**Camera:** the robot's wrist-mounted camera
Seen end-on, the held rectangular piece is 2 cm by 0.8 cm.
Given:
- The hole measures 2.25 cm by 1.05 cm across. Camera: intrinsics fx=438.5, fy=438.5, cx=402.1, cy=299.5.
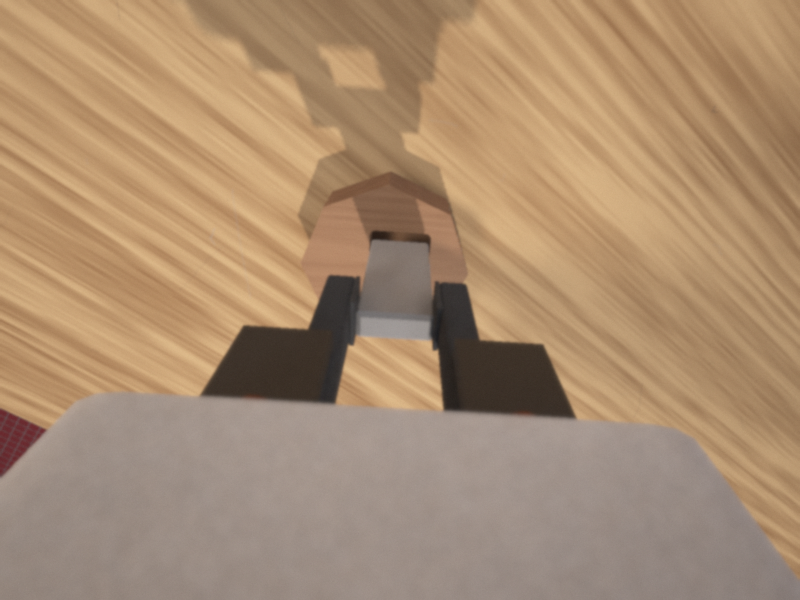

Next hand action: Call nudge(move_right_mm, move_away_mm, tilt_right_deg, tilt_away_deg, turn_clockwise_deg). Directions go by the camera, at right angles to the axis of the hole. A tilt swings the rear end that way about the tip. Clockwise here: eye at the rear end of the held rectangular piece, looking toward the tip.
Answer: nudge(0.0, 0.0, 0, 0, 0)
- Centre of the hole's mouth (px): (399, 245)
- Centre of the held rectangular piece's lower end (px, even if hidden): (399, 250)
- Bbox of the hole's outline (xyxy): [369, 230, 431, 260]
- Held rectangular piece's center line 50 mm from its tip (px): (394, 326)
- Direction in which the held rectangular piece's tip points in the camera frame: [0.02, -0.49, 0.87]
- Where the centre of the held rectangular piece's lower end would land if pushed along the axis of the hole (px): (399, 245)
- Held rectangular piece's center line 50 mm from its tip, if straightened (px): (394, 326)
